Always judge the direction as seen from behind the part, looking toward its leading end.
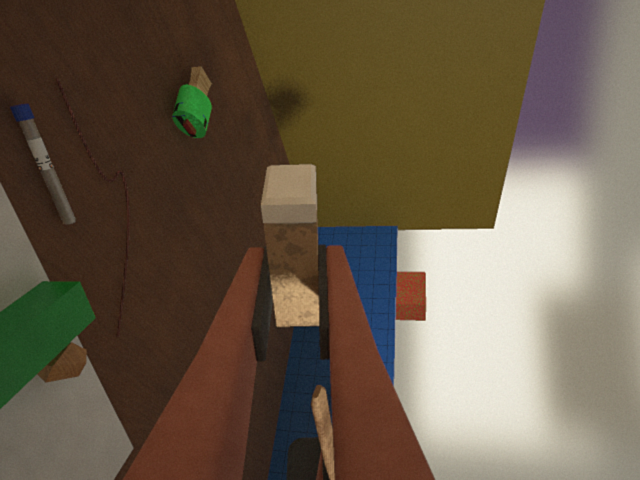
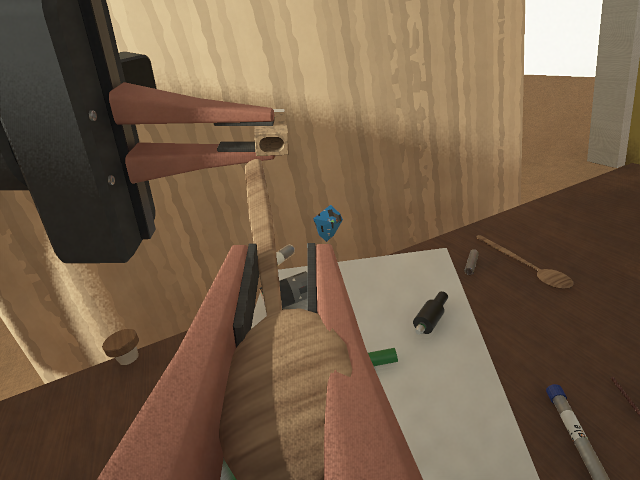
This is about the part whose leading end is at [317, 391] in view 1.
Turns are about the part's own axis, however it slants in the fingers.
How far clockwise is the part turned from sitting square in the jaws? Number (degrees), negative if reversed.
-22
